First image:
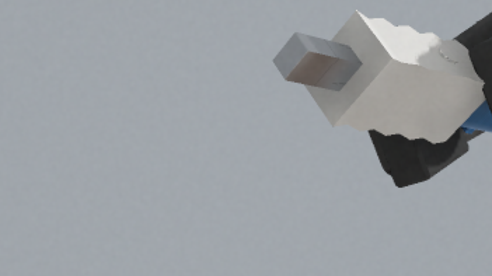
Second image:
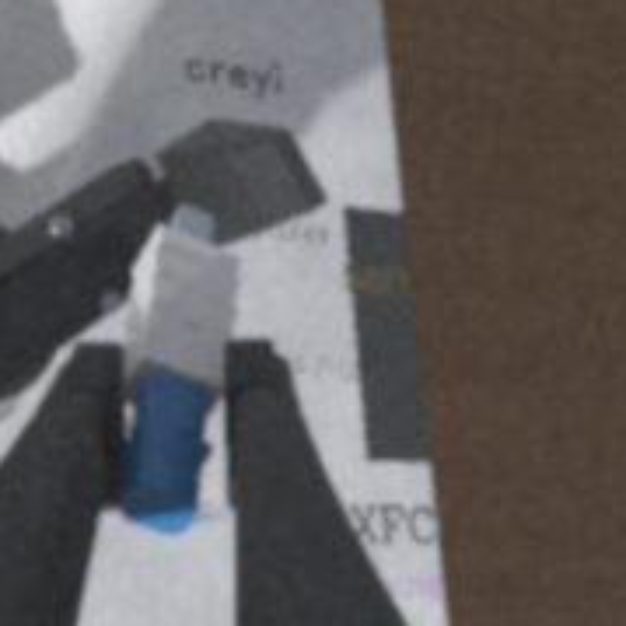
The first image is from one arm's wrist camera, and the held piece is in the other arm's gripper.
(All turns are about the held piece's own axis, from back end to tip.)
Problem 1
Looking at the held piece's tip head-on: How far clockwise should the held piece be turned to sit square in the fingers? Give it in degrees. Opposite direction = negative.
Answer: 28

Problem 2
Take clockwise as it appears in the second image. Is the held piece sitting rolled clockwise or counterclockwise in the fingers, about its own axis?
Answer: clockwise

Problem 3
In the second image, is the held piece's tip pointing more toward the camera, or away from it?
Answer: away
